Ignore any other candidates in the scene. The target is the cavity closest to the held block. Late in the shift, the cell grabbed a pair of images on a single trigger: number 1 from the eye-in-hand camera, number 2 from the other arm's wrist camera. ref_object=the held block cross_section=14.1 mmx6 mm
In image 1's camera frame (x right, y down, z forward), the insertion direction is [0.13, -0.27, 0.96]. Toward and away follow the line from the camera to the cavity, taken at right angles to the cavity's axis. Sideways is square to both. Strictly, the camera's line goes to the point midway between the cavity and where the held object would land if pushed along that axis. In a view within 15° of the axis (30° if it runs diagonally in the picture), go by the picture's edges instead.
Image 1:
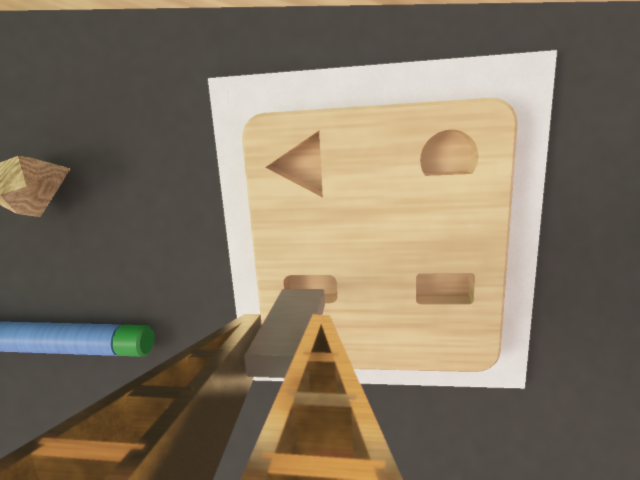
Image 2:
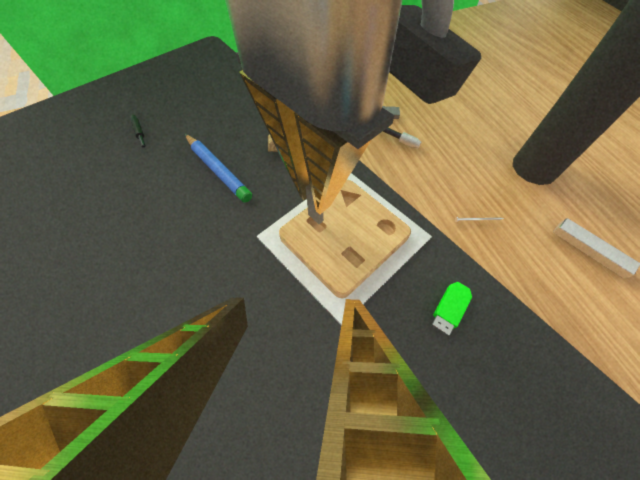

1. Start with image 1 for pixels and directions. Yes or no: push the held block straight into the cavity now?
Yes. It's lined up and straight, so slide it straight in.

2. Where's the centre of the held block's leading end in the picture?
(303, 297)

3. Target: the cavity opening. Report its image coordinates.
(310, 289)

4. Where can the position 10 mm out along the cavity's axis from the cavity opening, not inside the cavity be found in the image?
(305, 301)

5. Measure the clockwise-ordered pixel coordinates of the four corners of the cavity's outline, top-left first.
(282, 275), (336, 274), (337, 303), (285, 303)

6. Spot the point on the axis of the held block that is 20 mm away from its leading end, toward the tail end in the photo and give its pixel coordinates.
(290, 328)

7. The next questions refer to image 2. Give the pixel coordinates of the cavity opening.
(316, 223)

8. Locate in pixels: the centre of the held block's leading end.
(315, 217)

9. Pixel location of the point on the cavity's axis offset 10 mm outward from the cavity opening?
(316, 217)

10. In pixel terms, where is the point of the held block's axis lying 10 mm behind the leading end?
(315, 211)

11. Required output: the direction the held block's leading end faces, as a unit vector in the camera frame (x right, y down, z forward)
[0.02, 0.48, 0.88]

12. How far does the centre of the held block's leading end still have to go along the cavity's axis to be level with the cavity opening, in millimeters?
7.9 mm

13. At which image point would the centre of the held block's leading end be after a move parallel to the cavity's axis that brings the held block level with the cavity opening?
(315, 222)

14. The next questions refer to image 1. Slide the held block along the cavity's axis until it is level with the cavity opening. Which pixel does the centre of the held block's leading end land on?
(307, 288)
